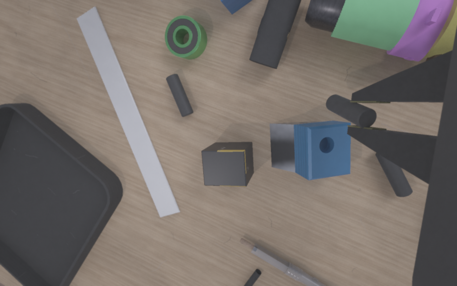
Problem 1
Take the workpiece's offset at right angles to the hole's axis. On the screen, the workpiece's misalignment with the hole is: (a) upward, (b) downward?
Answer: (a) upward

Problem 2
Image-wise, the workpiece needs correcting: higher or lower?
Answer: Lower

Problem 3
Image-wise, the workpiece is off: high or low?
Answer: High

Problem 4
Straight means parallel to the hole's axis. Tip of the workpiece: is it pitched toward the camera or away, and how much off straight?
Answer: Away, 2.3°

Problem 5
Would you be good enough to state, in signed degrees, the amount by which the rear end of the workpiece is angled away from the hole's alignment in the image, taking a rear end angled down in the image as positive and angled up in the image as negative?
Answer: +14.4°

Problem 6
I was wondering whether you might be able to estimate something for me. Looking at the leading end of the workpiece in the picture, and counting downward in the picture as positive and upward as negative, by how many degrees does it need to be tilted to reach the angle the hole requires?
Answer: +14.4°
